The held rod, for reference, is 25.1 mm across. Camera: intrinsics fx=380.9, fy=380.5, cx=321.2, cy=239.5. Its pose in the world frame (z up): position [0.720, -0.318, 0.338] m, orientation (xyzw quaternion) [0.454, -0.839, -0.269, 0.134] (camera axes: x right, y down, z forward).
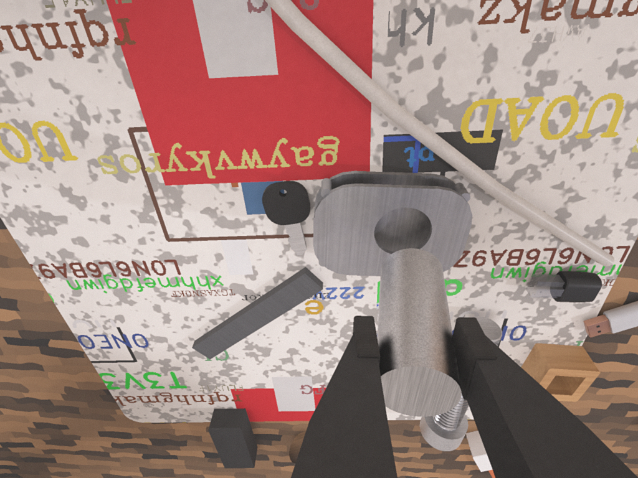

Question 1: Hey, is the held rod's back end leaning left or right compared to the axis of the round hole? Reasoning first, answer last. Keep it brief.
Leading end at [411, 272]
50 mm back along its center line: [416, 377]
If it were straight, that would be at [439, 377]
The difference has a component of 22.5 px left
At about 3.31 px/mm, that's 22.5 / 3.31 = 6.8 mm
Its back end leans asin(6.8 / 50) = 8° that way, so its leading end points right
Final answer: left

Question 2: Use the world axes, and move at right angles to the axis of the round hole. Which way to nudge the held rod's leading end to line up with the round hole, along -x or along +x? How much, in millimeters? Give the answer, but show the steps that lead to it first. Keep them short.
Move right ≈ 1.1 mm, along [-0.25, -0.97, 0.00]
Move farther from the camera ≈ 0.6 mm, along [-0.97, 0.25, 0.00]
x: 1.1 × -0.25 + 0.6 × -0.97 = -0.9 mm
Final answer: 0.9 mm -x

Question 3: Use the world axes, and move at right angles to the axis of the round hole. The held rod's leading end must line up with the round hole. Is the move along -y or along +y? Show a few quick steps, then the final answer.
Move right ≈ 1.1 mm, along [-0.25, -0.97, 0.00]
Move farther from the camera ≈ 0.6 mm, along [-0.97, 0.25, 0.00]
y: 1.1 × -0.97 + 0.6 × 0.25 = -0.9 mm
Final answer: -y

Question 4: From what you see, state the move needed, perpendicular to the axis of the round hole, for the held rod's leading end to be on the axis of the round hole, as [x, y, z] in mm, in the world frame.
[-0.8, -0.9, 0.0]

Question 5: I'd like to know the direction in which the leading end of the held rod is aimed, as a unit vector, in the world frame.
[-0.06, -0.12, -0.99]

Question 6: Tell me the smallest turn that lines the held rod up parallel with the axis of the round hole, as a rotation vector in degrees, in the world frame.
[7, -4, 0]
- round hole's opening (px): [402, 232]
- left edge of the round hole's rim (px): [375, 239]
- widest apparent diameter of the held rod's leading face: 62 px
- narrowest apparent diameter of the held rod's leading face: 46 px
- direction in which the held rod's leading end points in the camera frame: [0.16, -0.58, 0.80]
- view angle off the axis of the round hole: 35°
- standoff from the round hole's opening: 30.3 mm
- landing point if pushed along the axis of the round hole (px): [400, 232]
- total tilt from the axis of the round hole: 8°
